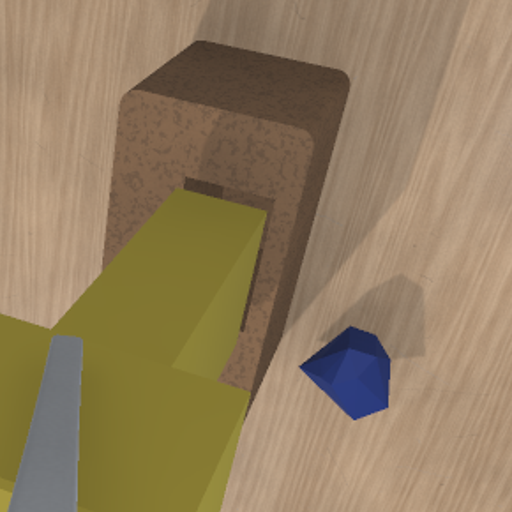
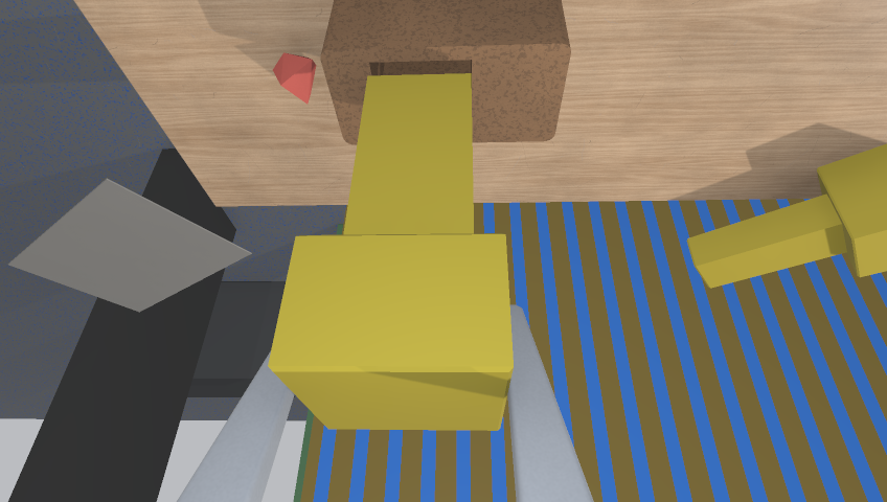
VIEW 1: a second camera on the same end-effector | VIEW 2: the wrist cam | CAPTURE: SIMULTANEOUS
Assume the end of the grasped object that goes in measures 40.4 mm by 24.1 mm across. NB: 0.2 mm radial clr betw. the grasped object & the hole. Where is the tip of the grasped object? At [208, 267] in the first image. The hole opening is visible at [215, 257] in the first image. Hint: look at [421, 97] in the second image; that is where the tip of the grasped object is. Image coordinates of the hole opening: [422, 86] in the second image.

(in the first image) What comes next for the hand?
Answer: It's lined up and straight, so push it straight in.

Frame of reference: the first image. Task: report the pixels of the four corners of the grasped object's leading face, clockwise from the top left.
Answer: [181, 191], [262, 212], [234, 337], [161, 315]

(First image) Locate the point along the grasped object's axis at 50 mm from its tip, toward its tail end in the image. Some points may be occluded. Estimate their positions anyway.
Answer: [146, 361]

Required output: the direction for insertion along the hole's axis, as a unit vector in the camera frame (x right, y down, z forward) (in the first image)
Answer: [0.37, -0.54, 0.76]

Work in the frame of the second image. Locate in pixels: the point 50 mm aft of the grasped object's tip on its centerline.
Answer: [415, 191]

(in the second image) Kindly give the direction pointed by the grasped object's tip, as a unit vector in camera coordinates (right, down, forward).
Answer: [0.02, -0.84, 0.54]

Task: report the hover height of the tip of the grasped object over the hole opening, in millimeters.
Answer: 6.7 mm

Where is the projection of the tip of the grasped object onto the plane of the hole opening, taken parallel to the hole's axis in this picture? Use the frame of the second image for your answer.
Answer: [422, 86]

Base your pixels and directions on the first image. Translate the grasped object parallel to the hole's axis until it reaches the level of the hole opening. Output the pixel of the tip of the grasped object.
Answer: [215, 257]
